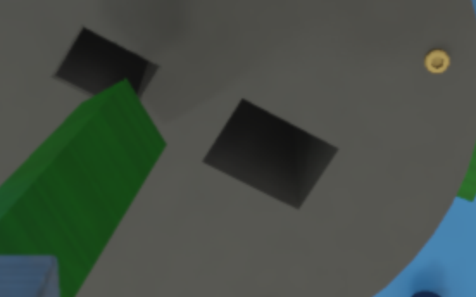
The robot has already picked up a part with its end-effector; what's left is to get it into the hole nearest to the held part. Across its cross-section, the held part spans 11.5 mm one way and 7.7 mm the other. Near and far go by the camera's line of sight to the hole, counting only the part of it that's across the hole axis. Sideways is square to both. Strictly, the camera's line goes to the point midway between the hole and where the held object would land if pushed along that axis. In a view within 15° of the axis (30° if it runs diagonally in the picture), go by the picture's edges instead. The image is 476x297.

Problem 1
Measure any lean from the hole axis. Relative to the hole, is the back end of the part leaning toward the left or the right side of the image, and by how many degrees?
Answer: Toward the left side, 8 degrees

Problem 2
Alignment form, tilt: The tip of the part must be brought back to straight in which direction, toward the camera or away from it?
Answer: The tip must be brought back 3° toward the camera.

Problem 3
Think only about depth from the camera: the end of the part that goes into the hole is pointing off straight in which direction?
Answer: Away from the camera

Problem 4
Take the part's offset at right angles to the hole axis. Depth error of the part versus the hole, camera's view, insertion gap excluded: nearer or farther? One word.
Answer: farther

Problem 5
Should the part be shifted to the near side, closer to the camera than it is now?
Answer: Yes

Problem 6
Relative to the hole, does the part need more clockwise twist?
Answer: No.

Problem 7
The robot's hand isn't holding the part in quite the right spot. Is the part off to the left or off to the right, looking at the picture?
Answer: It's off to the right.

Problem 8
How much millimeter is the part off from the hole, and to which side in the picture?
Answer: 5.3 mm to the right

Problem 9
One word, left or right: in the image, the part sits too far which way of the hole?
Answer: right
